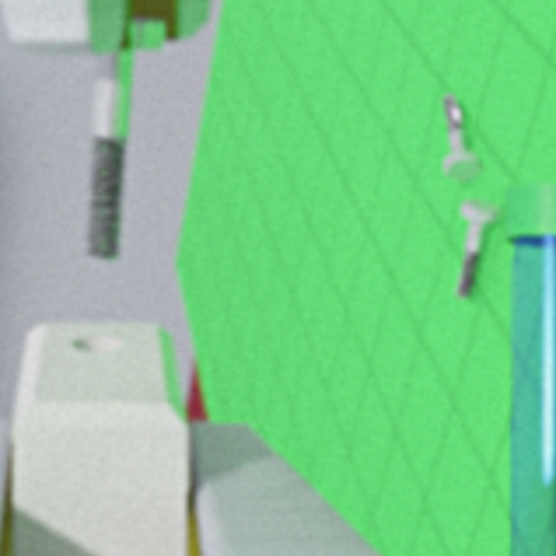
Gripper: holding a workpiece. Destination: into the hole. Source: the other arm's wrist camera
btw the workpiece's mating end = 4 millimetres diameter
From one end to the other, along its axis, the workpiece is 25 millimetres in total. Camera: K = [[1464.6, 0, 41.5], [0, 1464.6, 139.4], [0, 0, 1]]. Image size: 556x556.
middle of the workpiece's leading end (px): [101, 257]
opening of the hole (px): [96, 343]
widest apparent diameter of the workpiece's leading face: 38 px
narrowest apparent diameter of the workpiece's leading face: 9 px
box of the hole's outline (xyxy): [71, 336, 122, 351]
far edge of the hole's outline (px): [97, 336]
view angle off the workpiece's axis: 76.8 deg
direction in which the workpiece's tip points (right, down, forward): [-0.06, 0.99, 0.15]
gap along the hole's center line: 10.4 mm
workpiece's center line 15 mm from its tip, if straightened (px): [102, 115]
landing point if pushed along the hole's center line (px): [101, 352]

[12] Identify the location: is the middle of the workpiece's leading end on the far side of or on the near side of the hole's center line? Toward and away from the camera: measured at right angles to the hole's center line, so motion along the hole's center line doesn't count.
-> near side

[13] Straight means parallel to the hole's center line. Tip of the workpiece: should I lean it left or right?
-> Right.

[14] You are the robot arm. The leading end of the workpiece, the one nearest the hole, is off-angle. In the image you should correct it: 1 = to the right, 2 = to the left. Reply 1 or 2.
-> 1
